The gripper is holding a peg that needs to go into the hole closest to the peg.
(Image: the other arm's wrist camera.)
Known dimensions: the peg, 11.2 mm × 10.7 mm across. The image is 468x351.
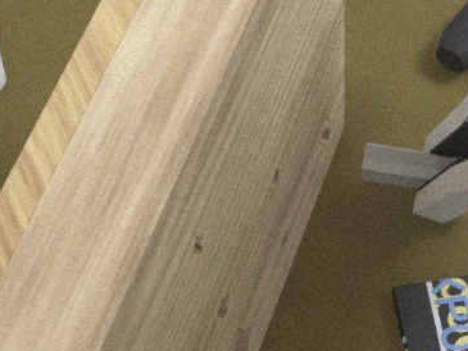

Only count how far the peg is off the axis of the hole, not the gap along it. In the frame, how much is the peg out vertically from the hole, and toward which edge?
4.3 mm, toward the bottom edge

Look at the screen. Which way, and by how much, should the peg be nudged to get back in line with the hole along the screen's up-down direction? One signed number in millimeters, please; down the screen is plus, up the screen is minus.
-4.3 mm

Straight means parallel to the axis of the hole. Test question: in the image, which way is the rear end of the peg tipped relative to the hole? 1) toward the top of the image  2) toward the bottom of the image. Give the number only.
1

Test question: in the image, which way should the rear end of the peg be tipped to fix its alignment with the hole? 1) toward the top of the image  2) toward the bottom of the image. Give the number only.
2

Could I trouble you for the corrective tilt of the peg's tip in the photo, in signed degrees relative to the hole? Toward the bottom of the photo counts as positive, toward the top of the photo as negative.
-7°

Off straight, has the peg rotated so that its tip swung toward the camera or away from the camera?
Toward the camera

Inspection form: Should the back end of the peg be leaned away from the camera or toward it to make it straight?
The back end should be leaned 3° toward the camera.

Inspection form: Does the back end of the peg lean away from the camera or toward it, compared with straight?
The back end leans 3° away from the camera.
